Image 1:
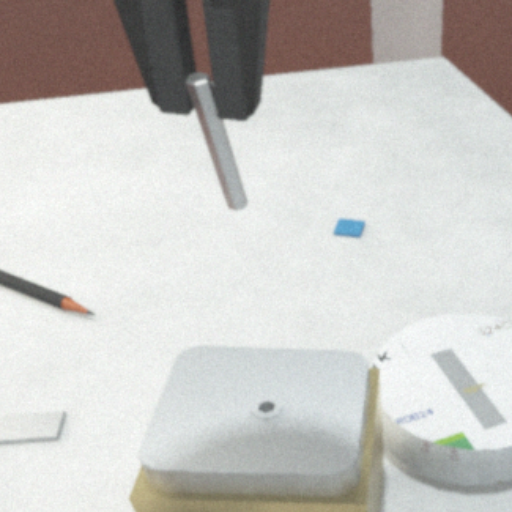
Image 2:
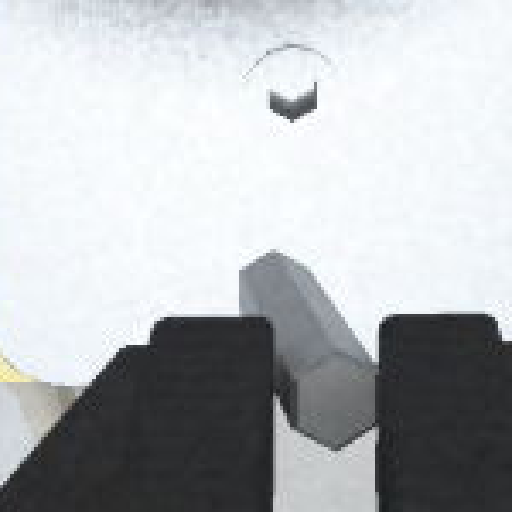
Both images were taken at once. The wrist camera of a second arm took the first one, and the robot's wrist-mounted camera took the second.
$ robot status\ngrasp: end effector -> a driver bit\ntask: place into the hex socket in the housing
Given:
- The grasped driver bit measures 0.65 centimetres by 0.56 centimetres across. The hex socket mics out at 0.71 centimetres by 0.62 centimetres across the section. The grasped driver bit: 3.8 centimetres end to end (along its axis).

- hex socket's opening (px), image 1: (266, 406)
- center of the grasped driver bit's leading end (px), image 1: (238, 205)
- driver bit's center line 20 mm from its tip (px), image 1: (218, 142)
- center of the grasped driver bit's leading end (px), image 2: (273, 287)
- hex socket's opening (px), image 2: (292, 95)
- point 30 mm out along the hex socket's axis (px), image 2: (302, 144)
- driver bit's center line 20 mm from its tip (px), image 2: (302, 340)
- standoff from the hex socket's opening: 8.60 cm
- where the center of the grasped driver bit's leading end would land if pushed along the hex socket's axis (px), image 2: (255, 93)
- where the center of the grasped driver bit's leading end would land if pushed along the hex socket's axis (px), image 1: (278, 407)
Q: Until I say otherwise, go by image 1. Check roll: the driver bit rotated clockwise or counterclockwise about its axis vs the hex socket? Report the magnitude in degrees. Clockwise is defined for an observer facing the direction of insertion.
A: 1° counterclockwise
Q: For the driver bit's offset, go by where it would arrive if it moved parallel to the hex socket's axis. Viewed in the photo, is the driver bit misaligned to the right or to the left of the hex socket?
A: Right
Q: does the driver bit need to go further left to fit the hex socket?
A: yes
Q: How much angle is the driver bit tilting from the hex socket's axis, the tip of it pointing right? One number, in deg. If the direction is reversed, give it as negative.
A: 6
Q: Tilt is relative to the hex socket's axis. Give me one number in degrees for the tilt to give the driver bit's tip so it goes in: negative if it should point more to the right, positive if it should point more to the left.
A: +6°
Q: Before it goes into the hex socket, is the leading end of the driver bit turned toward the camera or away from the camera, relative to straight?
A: away
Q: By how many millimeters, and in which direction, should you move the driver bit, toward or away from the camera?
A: 1.6 mm away from the camera
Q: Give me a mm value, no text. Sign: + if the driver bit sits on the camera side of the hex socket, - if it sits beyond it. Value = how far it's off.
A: 1.6
